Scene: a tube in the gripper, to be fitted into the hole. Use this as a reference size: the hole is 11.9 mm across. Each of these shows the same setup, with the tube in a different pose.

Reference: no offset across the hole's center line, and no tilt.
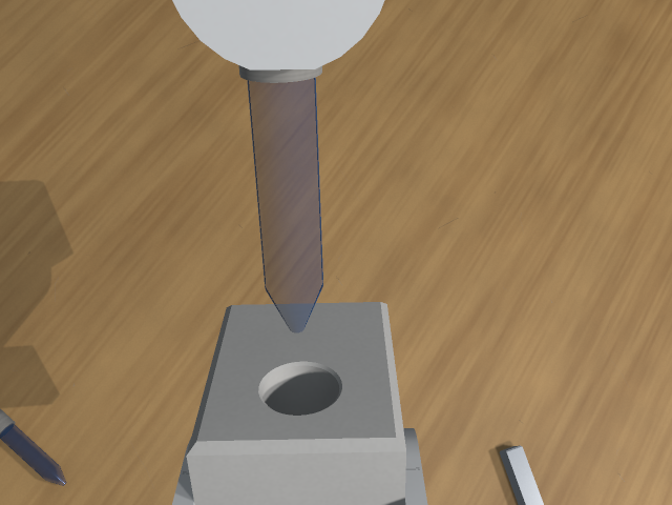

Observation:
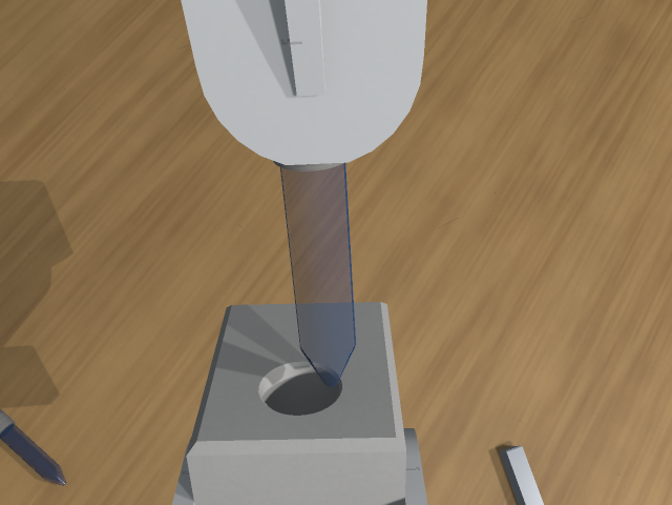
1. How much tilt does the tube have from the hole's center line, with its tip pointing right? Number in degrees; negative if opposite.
2
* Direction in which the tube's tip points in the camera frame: [0.06, 0.86, 0.50]

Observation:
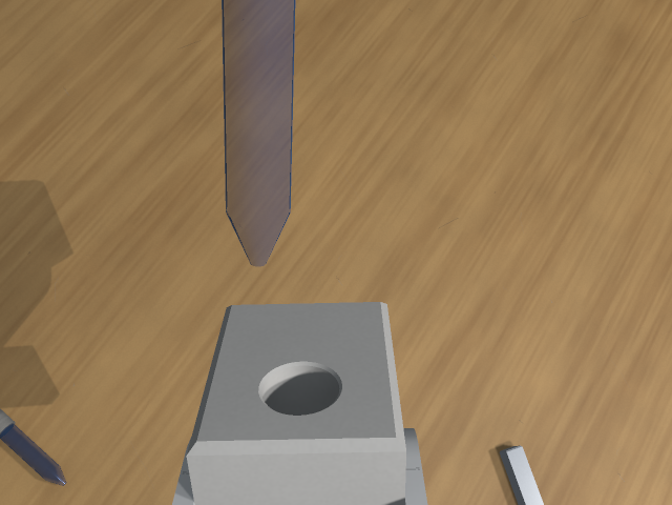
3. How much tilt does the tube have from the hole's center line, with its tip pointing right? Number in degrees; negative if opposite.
-5
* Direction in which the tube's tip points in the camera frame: [-0.05, 0.91, 0.41]

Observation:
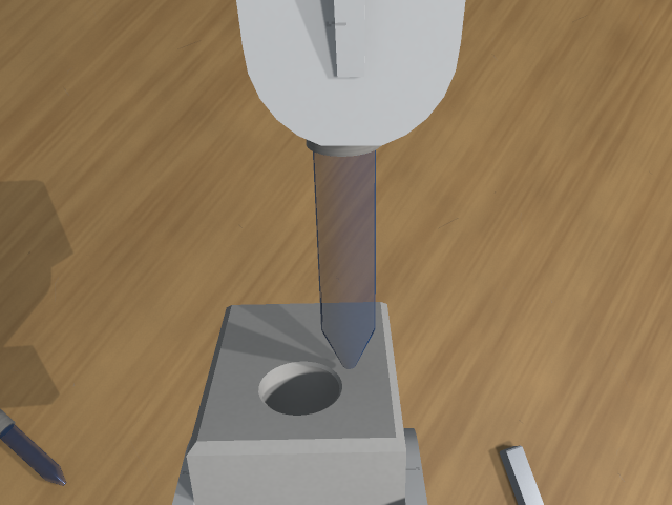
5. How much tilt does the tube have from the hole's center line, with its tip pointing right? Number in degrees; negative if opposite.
0
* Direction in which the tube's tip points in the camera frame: [0.03, 0.87, 0.50]

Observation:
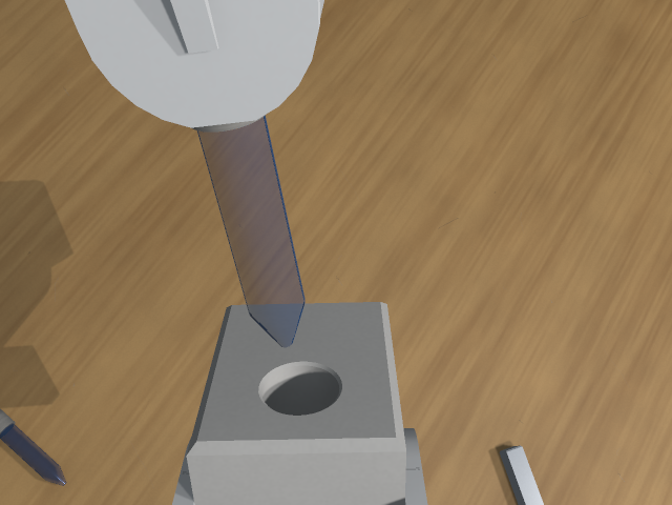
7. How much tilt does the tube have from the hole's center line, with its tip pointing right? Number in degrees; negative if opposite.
7
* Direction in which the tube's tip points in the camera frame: [0.14, 0.81, 0.57]

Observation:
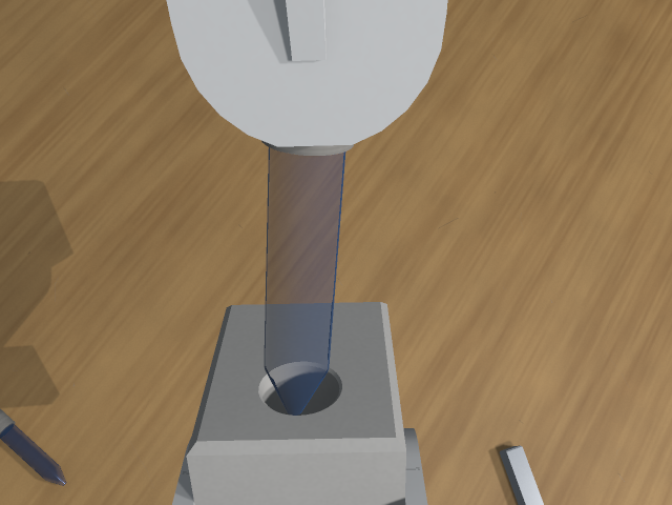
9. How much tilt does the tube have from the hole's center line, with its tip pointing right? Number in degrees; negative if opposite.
-5
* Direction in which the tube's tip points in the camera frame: [-0.07, 0.89, 0.46]

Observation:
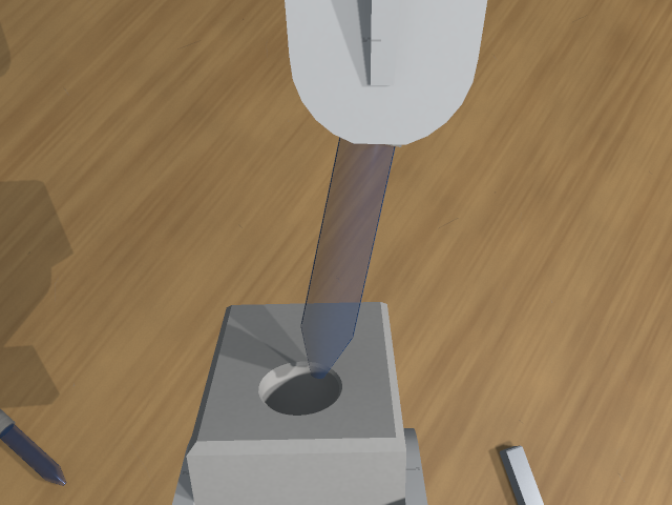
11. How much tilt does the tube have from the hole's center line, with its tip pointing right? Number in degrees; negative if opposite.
-14
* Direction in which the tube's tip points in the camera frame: [-0.20, 0.96, 0.18]

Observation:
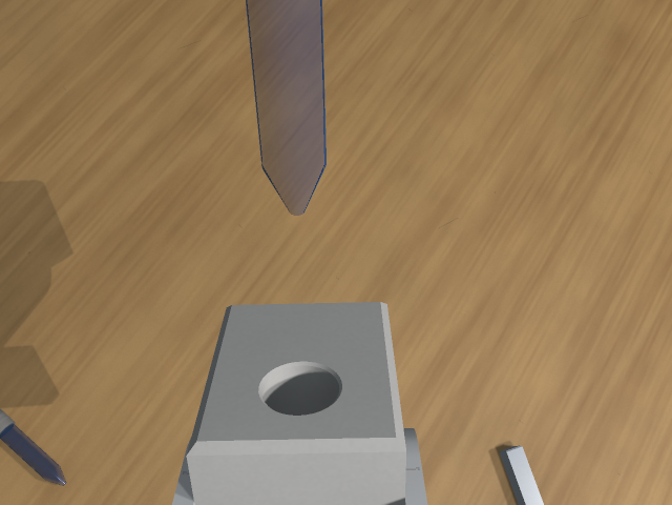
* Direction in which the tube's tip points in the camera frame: [0.01, 0.78, 0.63]
